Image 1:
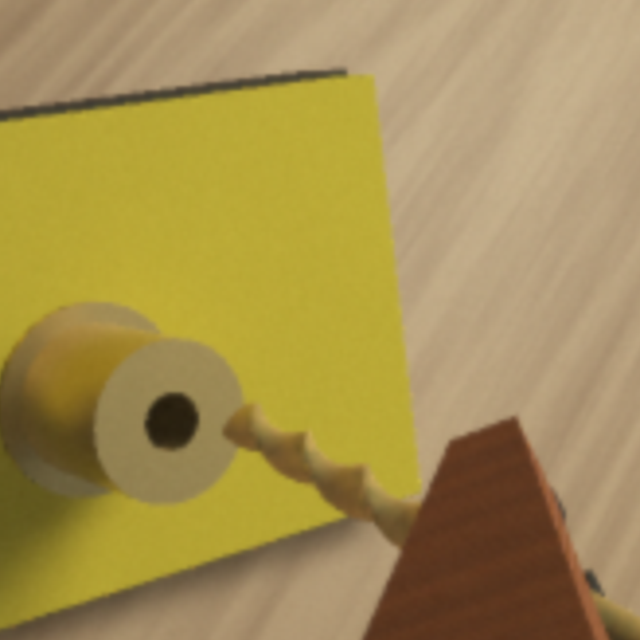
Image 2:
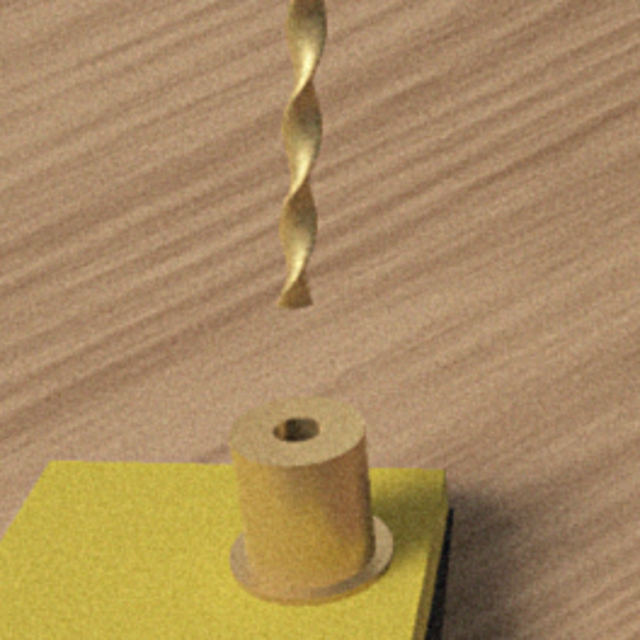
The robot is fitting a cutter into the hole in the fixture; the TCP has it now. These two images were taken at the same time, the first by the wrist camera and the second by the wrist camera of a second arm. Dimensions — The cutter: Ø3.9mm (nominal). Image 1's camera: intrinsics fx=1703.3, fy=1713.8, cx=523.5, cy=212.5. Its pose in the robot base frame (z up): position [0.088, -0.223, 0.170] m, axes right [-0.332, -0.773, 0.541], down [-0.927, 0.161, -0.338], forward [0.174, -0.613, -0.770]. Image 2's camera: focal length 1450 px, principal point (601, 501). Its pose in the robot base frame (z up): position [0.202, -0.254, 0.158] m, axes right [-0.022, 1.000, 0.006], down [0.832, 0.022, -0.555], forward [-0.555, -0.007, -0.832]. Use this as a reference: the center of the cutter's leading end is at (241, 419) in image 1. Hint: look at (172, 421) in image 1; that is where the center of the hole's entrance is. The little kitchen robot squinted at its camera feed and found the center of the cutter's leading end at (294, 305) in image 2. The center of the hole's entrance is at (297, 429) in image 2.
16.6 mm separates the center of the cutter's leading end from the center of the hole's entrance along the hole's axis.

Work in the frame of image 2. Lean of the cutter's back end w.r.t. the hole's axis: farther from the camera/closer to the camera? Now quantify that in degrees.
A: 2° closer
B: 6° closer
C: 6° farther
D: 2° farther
D
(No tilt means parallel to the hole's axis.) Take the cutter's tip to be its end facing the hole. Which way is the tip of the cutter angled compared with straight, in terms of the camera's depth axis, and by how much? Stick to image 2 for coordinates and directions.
Toward the camera, 2°
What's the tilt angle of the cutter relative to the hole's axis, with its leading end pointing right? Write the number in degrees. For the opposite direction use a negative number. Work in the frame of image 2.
-8
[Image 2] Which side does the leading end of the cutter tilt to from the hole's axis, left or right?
Left
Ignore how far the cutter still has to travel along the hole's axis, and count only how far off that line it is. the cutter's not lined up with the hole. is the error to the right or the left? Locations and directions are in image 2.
to the right
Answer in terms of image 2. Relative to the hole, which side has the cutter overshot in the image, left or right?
Right
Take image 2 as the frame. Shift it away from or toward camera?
Away
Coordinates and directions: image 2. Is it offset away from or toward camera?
Toward
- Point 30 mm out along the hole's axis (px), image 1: (357, 474)
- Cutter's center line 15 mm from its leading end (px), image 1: (321, 467)
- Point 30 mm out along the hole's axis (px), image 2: (265, 168)
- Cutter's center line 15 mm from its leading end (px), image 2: (300, 161)
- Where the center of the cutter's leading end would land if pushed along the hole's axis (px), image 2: (310, 444)
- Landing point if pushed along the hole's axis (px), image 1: (147, 395)
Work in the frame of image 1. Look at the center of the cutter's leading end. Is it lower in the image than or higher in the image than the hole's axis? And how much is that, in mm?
1.7 mm higher
